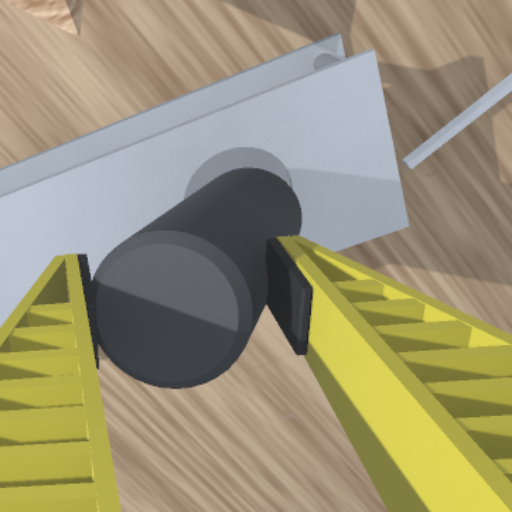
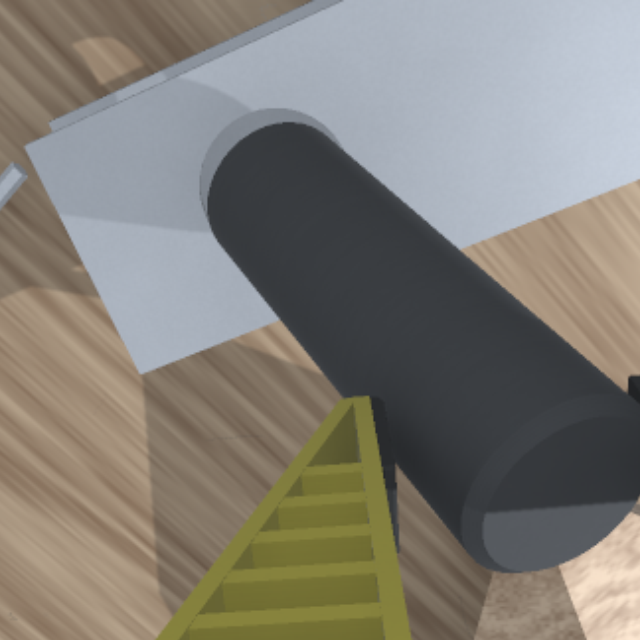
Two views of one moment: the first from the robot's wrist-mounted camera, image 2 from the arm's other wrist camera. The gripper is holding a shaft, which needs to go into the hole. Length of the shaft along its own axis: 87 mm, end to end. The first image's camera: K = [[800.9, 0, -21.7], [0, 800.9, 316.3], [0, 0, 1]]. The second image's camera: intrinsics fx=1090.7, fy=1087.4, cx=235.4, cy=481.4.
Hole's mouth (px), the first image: (237, 199)
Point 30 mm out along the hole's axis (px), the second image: (273, 233)

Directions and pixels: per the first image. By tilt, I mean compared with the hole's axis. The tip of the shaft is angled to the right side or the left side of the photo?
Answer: It is angled to the right side.

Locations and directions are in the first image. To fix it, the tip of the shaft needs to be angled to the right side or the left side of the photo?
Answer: It needs to be angled to the left side.
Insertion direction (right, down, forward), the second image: [0.04, -0.48, 0.88]
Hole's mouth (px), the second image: (275, 187)
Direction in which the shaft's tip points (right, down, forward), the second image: [-0.36, -0.59, 0.73]

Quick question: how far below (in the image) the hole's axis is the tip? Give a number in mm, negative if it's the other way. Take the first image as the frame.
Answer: 1.5

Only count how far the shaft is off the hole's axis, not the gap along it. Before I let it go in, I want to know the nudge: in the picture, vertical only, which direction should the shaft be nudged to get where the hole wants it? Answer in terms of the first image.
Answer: Up
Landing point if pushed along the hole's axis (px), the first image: (237, 204)
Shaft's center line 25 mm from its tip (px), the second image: (335, 256)
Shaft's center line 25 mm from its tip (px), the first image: (230, 238)
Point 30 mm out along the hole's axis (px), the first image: (270, 246)
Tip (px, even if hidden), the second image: (273, 192)
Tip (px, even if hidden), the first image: (247, 218)
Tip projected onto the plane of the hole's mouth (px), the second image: (274, 178)

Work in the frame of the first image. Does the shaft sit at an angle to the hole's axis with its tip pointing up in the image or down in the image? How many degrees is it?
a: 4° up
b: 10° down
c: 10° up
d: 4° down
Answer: b

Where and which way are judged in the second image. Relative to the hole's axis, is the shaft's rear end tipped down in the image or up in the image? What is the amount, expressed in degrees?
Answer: 10° down
